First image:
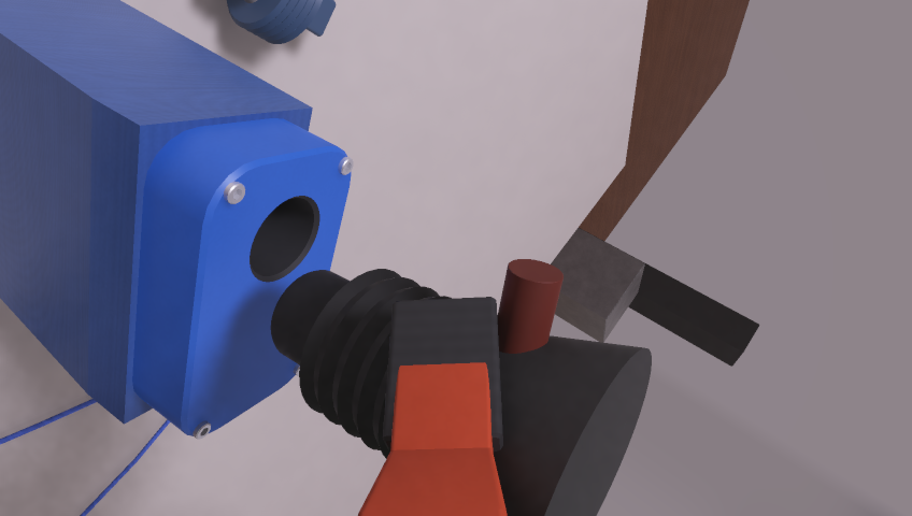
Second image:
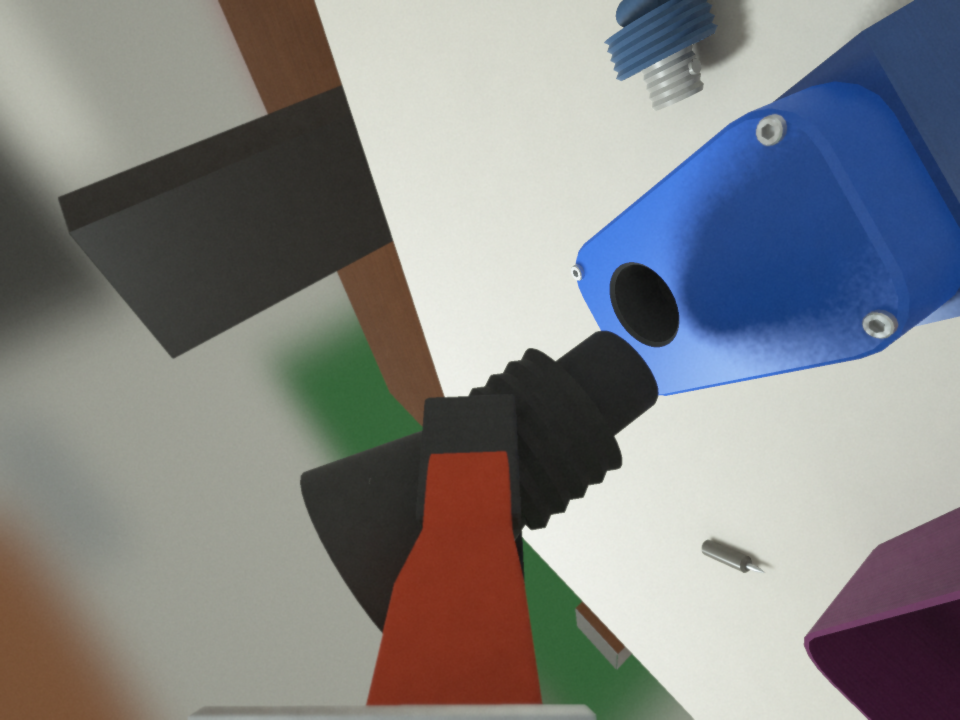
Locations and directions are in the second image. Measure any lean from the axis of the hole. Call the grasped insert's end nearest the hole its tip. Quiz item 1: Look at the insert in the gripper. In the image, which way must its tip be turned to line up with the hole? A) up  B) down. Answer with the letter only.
B

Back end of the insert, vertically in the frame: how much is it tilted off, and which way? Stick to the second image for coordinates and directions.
6°, down

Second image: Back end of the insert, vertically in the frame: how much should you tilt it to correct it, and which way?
6°, up

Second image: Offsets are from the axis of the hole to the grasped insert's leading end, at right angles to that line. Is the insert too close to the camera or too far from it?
Too close

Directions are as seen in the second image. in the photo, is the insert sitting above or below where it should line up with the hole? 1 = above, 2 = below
2

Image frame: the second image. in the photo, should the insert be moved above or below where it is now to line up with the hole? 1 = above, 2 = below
1

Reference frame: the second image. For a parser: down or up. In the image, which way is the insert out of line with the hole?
down

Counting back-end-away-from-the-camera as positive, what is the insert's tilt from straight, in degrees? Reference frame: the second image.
10 degrees
